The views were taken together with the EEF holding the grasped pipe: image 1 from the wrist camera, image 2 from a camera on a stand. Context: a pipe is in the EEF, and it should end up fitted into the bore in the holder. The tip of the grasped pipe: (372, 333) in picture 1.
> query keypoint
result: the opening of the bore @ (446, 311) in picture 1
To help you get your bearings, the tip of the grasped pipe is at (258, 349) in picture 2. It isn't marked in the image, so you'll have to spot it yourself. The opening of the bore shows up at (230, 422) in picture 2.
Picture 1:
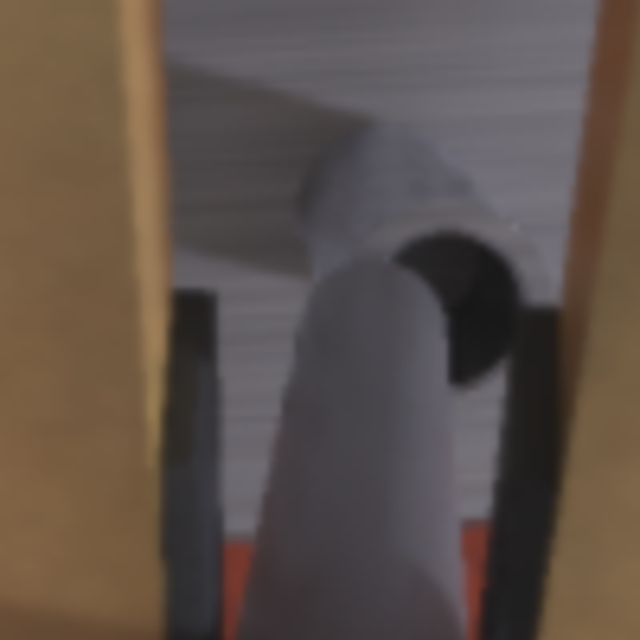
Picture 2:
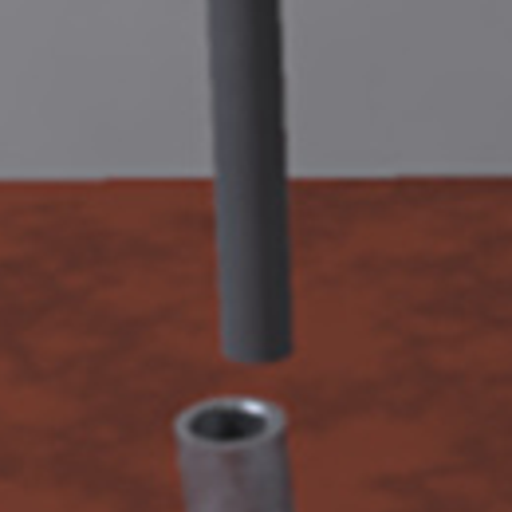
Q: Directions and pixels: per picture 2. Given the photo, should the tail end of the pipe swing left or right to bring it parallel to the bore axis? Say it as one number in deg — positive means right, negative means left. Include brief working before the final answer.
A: Leading end at (258, 349)
30 mm back along its center line: (247, 77)
If it were straight, that would be at (227, 82)
The difference has a component of 20.2 px right
At about 10.0 px/mm, that's 20.2 / 10.0 = 2.0 mm
Its tail end leans asin(2.0 / 30) = 4° that way, so its leading end points left
So: -4
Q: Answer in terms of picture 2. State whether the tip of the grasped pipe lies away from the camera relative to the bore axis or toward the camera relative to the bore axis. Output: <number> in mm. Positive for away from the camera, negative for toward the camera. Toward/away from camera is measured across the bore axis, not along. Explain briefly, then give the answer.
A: Leading end at (258, 349), bore at (230, 422)
Gap along the axis ≈ 7.1 mm
Pushed straight in, it lands at (265, 409)
Its miss has a component of 10.2 px away from the camera
Scale that way ≈ 4.32 px/mm
Offset = 10.2 / 4.32 = 2.4 mm
So: 2.4
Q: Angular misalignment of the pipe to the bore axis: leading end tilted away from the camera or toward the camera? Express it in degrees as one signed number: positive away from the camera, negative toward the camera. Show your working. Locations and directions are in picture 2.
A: Leading end at (258, 349)
30 mm back along its center line: (247, 77)
If it were straight, that would be at (227, 82)
The difference has a component of 5.0 px away from the camera
At about 3.84 px/mm, that's 5.0 / 3.84 = 1.3 mm
Its tail end leans asin(1.3 / 30) = 2° that way, so its leading end points toward the camera
So: -2
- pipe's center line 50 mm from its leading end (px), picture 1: (358, 538)
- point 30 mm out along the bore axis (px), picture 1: (508, 406)
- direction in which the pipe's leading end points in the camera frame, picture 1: [0.02, -0.26, 0.97]
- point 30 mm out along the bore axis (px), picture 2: (198, 159)
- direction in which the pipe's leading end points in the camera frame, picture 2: [-0.06, 0.85, 0.52]
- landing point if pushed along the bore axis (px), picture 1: (362, 313)
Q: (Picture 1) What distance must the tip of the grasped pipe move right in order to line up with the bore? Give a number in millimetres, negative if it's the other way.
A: 4.5
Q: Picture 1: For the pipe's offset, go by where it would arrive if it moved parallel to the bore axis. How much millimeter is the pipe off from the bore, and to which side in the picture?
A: 4.5 mm to the left
